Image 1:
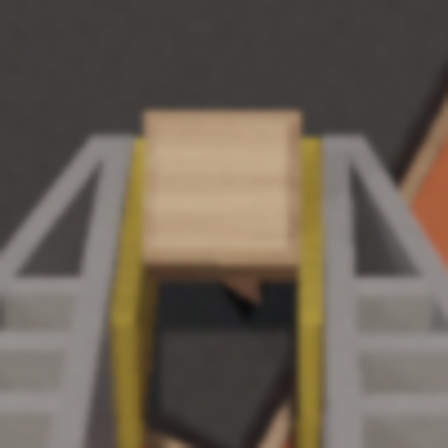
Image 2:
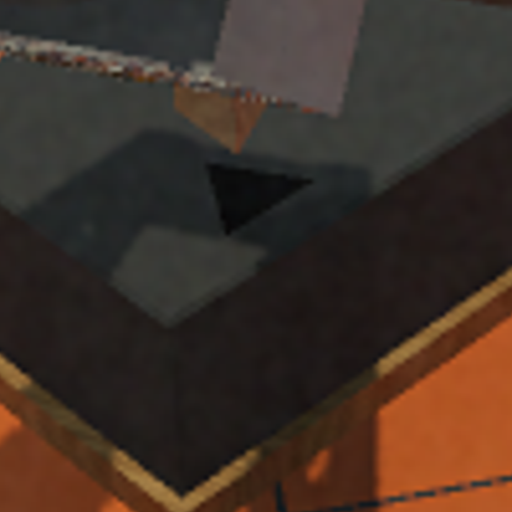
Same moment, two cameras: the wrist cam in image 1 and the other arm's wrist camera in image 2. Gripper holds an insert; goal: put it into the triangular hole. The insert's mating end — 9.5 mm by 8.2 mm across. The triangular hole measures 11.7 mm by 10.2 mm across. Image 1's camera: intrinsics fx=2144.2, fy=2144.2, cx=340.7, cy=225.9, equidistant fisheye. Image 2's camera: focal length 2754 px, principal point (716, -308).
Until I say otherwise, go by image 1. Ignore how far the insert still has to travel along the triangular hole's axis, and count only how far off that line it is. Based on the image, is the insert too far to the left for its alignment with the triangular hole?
Yes
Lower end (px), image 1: (230, 253)
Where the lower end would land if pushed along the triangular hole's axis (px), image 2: (233, 201)
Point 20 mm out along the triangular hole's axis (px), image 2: (240, 30)
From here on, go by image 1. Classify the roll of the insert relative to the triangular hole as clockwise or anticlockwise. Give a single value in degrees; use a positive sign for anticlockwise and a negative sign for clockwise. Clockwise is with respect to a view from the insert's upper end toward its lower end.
27.9
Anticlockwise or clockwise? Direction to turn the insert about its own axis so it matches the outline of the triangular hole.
Clockwise
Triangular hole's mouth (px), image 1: (243, 258)
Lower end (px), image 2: (228, 119)
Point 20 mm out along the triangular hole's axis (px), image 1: (239, 212)
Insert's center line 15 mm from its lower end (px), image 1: (226, 218)
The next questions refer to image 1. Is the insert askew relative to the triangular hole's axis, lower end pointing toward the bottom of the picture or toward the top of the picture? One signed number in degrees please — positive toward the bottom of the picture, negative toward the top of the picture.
0.0
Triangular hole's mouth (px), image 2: (248, 192)
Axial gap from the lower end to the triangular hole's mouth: 10 mm
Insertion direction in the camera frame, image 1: [-0.02, 0.22, 0.98]
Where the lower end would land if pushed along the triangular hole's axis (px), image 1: (233, 274)
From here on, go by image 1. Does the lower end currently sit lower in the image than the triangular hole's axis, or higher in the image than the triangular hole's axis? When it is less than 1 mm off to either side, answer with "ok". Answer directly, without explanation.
Lower
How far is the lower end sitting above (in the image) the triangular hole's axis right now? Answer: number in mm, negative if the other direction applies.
-2
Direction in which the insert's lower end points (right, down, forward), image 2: [-0.04, 0.87, 0.49]
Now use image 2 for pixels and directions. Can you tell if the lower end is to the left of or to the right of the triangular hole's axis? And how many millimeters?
2 mm left
